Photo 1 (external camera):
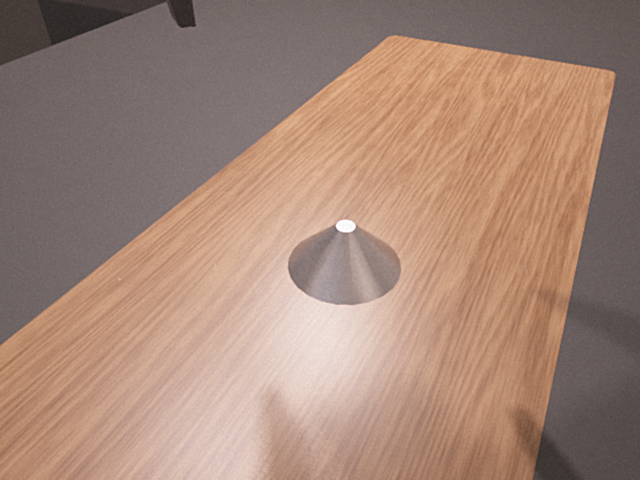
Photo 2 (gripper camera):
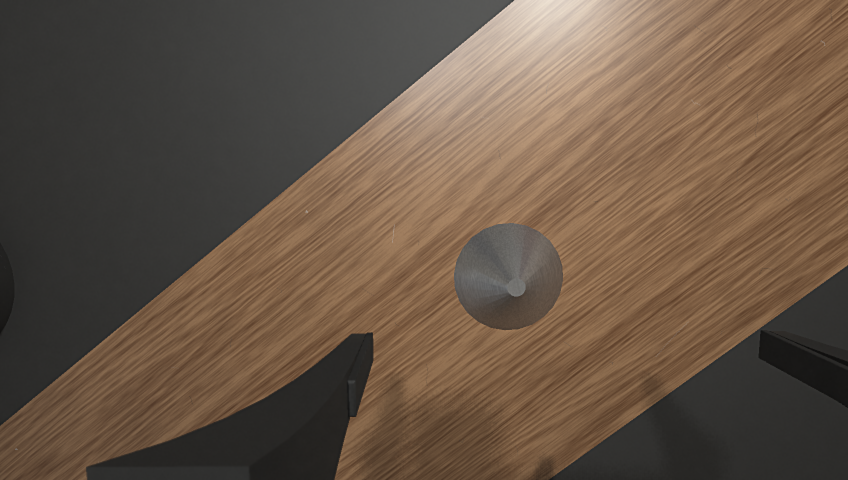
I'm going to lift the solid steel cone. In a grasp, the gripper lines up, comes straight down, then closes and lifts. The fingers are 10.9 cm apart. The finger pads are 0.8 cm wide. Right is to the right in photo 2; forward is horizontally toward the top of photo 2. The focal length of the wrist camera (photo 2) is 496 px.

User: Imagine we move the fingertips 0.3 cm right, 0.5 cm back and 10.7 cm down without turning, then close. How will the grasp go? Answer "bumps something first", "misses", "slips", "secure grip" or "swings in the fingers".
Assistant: slips

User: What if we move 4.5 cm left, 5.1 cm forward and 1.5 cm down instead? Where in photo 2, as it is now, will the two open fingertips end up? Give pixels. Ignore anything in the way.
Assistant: (230, 166) and (590, 163)

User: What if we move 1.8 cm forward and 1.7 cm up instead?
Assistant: (365, 298) and (809, 295)

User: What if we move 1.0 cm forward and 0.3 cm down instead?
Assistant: (374, 308) and (755, 305)

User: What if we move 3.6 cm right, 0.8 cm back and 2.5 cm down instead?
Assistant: (490, 344) and (818, 343)

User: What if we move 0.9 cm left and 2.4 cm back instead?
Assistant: (343, 426) and (719, 425)

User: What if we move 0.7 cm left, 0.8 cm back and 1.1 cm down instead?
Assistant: (356, 357) and (712, 355)
